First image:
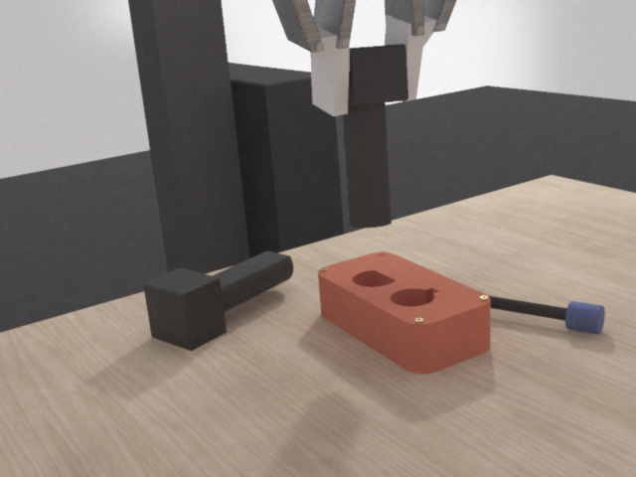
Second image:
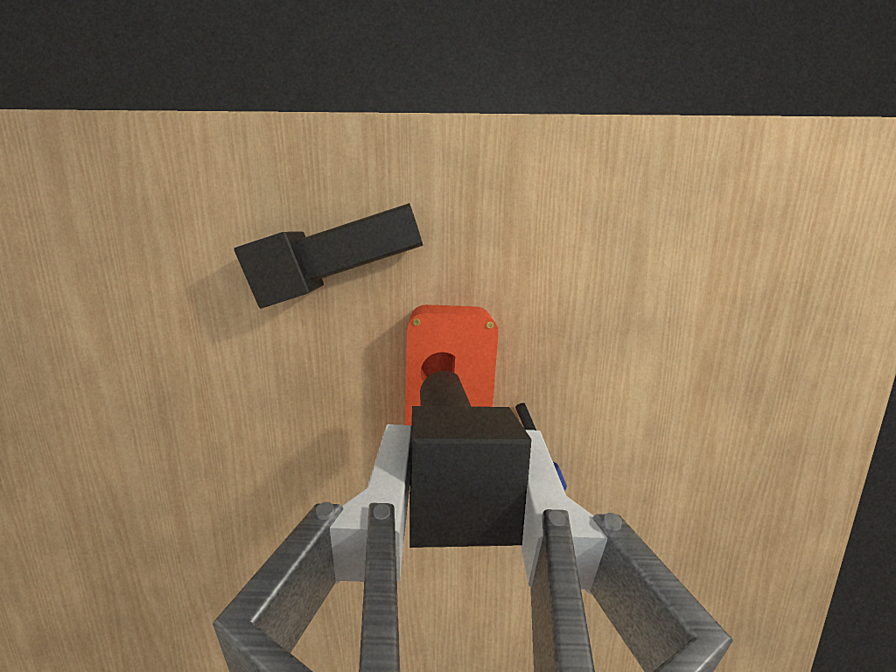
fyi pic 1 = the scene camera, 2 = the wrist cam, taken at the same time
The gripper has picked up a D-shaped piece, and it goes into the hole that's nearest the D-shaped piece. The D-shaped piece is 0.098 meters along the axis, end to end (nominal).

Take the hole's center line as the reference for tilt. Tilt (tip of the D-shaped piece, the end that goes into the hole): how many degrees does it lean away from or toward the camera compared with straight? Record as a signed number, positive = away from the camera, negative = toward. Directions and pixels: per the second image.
4°

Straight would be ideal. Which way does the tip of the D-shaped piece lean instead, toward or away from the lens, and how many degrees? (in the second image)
Away from the lens, 4°

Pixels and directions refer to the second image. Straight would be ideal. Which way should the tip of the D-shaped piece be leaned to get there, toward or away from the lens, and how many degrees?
Toward the lens, 4°

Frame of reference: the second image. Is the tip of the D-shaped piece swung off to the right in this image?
No.

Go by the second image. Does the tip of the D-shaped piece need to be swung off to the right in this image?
Yes.

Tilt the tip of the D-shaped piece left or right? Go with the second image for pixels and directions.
Right
